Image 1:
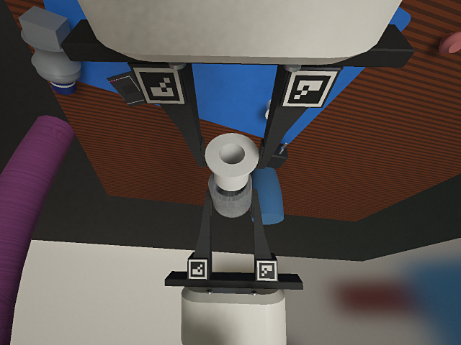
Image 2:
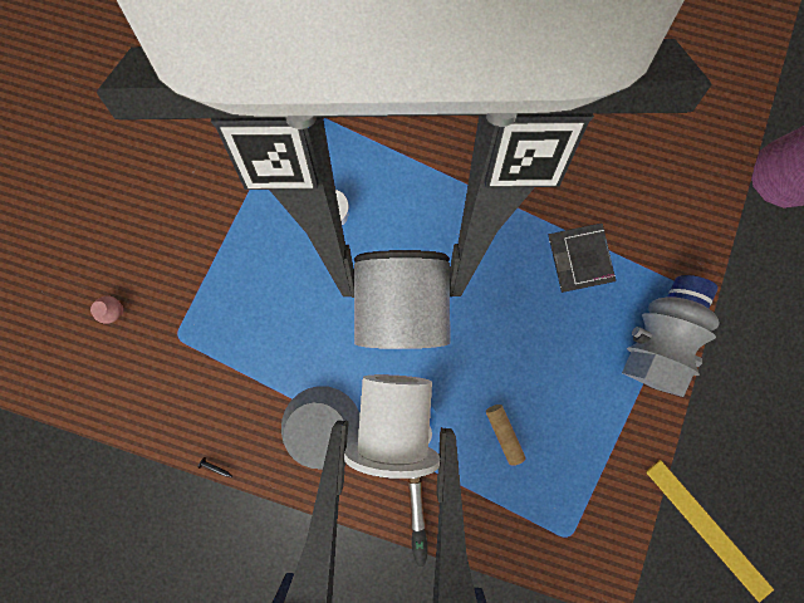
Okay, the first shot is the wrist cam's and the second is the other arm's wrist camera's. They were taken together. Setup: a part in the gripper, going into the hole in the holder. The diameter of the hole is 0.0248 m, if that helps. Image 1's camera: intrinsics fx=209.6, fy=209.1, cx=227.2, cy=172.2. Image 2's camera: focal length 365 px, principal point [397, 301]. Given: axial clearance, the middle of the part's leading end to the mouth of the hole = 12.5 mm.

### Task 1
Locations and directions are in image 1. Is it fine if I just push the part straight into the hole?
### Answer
No. Tilt the part's back end 4° left and 5° farther from the camera, pivoting on its leading end. Move the part 1 mm left and 3 mm farther from the camera. Then guide it straight in.
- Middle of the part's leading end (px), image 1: [231, 176]
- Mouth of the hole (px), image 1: [230, 181]
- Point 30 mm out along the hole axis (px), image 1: [227, 157]
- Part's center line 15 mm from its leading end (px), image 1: [231, 164]
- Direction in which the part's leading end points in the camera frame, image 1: [0.00, 0.52, 0.86]
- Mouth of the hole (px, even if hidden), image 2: [402, 342]
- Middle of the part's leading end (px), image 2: [397, 379]
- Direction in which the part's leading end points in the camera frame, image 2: [0.07, -0.99, 0.08]
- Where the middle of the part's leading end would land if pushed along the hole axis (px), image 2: [397, 343]
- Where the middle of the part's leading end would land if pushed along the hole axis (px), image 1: [232, 185]
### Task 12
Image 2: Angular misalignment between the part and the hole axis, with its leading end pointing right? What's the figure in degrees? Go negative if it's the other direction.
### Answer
+4
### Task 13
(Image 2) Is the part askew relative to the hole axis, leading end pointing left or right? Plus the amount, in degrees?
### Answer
4° right
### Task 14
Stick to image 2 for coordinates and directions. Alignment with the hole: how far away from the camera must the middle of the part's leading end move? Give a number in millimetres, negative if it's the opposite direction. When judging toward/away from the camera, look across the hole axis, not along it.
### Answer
+3
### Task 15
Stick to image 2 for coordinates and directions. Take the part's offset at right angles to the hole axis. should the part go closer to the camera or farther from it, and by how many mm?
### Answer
farther from the camera, 3 mm
